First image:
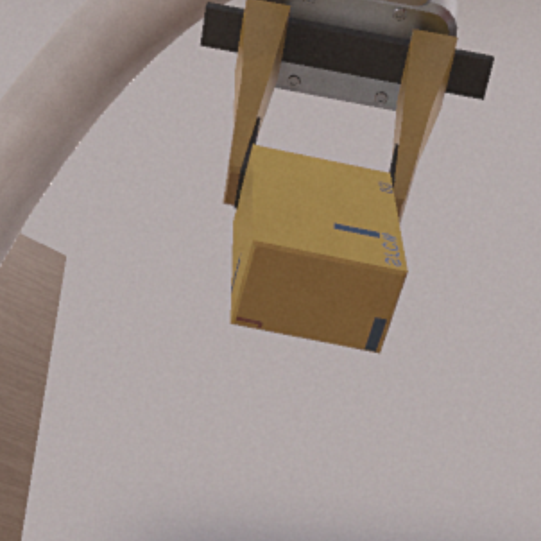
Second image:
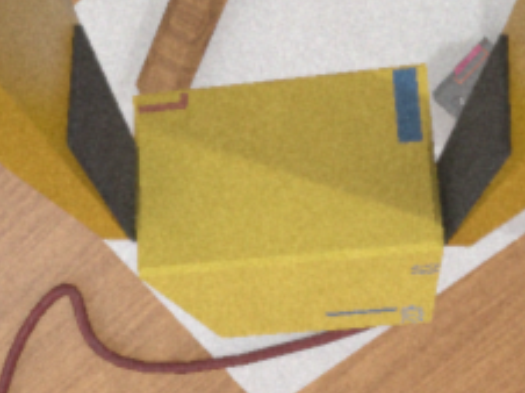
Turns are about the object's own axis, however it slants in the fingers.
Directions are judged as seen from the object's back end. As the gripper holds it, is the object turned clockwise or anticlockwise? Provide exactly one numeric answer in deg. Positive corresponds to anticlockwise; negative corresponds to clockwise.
4.4
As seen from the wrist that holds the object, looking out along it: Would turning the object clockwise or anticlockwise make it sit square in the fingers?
Clockwise
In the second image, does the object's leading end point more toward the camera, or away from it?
Away
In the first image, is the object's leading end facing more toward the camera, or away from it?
Toward
